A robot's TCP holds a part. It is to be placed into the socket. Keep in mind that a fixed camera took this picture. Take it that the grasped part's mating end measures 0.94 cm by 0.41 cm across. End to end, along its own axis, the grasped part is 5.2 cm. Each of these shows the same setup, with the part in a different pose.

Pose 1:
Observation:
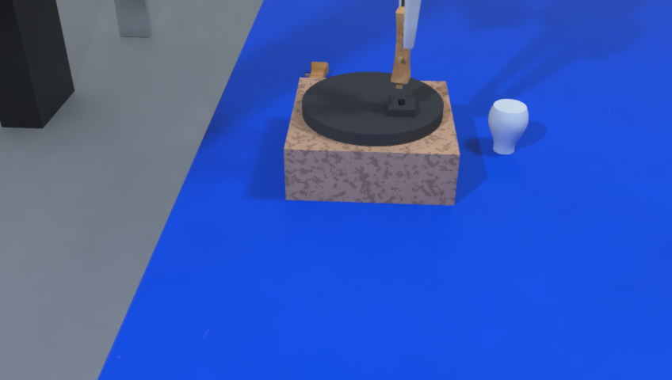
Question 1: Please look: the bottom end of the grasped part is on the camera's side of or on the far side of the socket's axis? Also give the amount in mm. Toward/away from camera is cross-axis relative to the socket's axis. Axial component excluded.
camera's side, 0.5 mm

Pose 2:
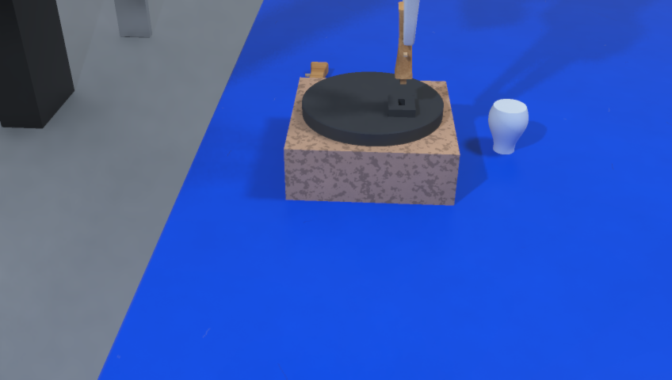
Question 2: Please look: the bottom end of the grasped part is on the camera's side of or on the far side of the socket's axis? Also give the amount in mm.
0.0 mm

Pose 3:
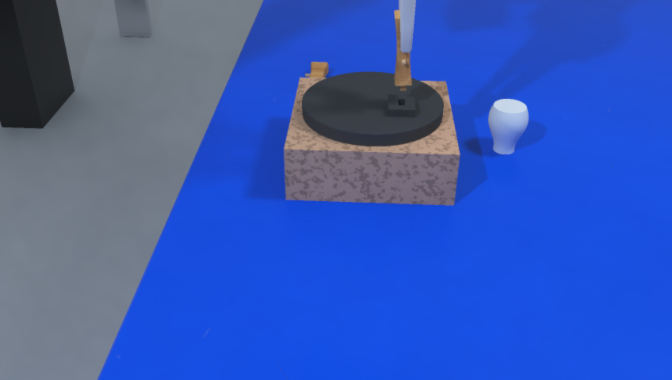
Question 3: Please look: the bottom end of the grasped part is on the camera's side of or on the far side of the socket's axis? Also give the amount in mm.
far side, 4.4 mm

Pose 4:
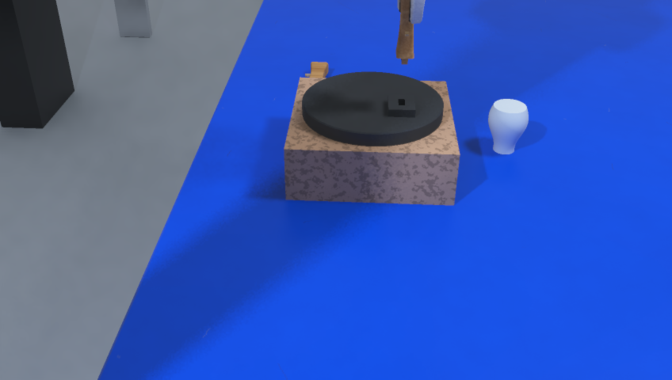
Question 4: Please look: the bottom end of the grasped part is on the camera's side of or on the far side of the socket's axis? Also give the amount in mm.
camera's side, 0.1 mm

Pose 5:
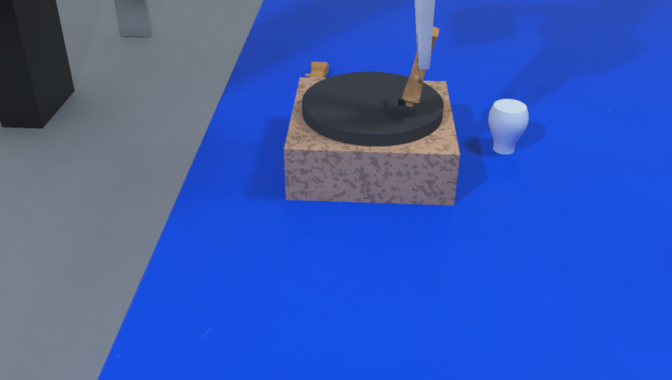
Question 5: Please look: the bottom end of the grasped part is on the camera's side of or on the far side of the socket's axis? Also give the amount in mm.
camera's side, 13.0 mm

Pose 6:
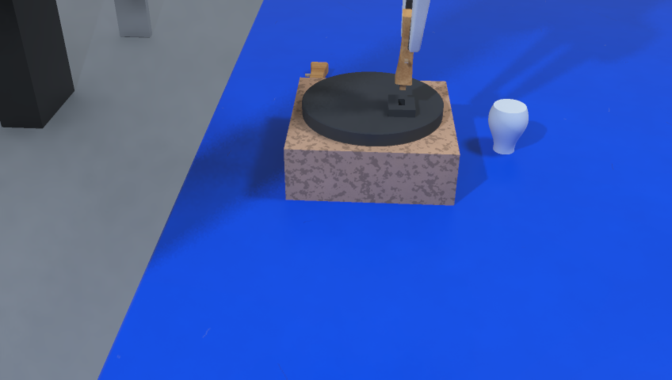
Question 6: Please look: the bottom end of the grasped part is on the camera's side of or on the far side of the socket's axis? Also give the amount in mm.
far side, 3.6 mm

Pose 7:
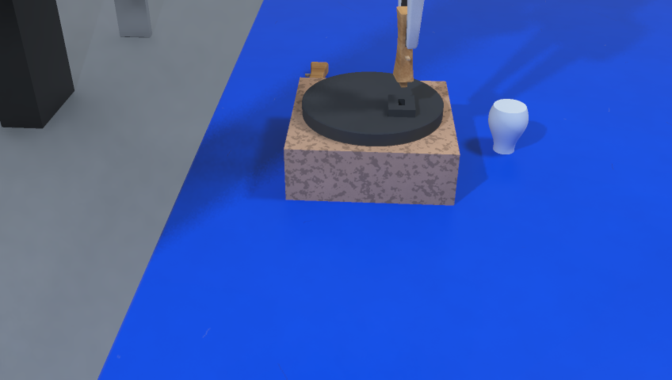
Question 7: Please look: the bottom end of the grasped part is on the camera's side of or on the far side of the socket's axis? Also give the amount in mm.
far side, 4.7 mm
